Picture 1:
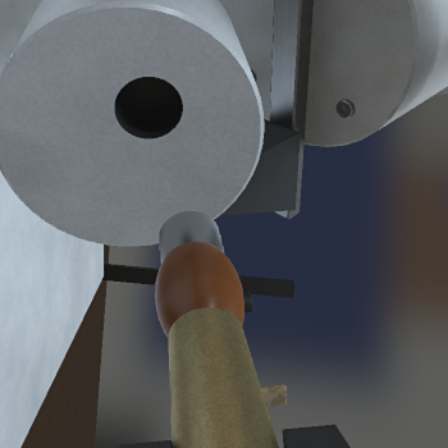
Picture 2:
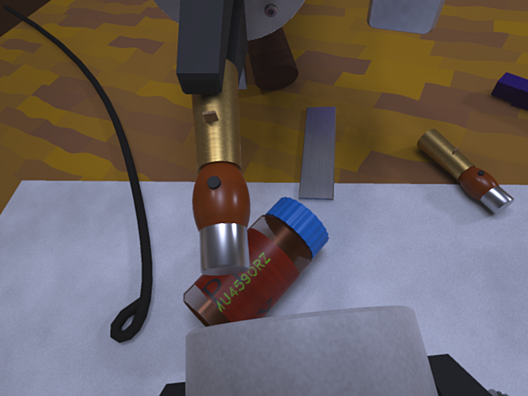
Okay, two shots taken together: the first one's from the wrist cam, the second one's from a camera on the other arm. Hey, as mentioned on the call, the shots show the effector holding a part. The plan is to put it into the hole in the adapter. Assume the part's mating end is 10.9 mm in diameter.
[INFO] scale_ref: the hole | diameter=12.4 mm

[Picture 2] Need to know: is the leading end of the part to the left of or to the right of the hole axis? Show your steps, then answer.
Tip at (225, 271), hole at (323, 317)
Gap along the axis ≈ 11.5 mm
Pushed straight in, it lands at (228, 326)
Its miss has a component of 95.4 px to the left
Scale that way ≈ 4.72 px/mm
Offset = 95.4 / 4.72 = 20.2 mm
Answer: Left
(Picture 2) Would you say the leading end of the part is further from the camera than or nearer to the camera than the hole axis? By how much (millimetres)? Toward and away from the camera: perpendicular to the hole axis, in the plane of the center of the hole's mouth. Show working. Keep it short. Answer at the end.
Picture 2: tip at (225, 271), hole at (323, 317)
Picture 1: tip at (188, 235), hole at (148, 108)
Let g be the gap along the axis, d the offset away from picture 2's camera, and s the offset to the right in picture 2
s ≈ -20.2 mm
In picture 2 it looks 11.8 mm out along the axis: 1.0 g - 0.05 d - 0.01 s = 11.8
In picture 1 it looks 7.0 mm across the axis (right is positive): -0.99 d - 0.1 s = 7.0
Solving: g = 11.3 mm, d = -5.0 mm
Answer: Nearer, 5.0 mm
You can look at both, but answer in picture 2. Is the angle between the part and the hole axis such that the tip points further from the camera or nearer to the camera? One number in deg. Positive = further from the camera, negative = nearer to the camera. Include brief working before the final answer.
Tip at (225, 271)
30 mm back along its center line: (218, 152)
If it were straight, that would be at (219, 154)
The difference has a component of 2.6 px nearer to the camera
At about 2.19 px/mm, that's 2.6 / 2.19 = 1.2 mm
Its rear end leans asin(1.2 / 30) = 2° that way, so its tip points further from the camera
Answer: 2
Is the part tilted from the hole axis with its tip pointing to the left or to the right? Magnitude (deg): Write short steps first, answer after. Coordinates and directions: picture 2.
Tip at (225, 271)
30 mm back along its center line: (218, 152)
If it were straight, that would be at (219, 154)
The difference has a component of 0.1 px to the right
At about 3.92 px/mm, that's 0.1 / 3.92 = 0.0 mm
Its rear end leans asin(0.0 / 30) = 0° that way
Answer: 0 degrees
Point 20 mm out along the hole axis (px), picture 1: (149, 163)
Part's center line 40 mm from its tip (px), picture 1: (221, 430)
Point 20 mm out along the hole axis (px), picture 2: (309, 231)
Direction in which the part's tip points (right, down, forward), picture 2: [0.10, 0.92, -0.37]
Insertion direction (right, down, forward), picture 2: [0.10, 0.91, -0.41]
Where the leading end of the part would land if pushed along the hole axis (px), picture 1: (185, 199)
